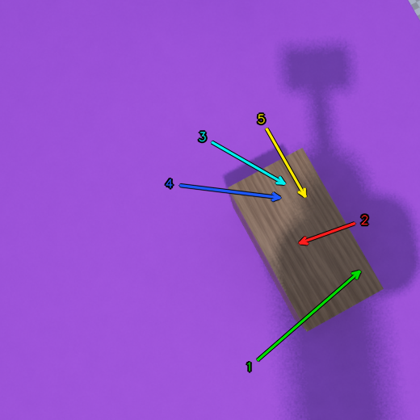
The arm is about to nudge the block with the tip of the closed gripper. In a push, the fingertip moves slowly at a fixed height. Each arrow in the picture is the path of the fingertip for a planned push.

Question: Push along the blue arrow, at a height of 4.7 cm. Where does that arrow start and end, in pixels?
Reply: From (180, 185) to (279, 197)

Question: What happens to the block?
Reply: It slides, and turns clockwise by about 30° (seen from above).
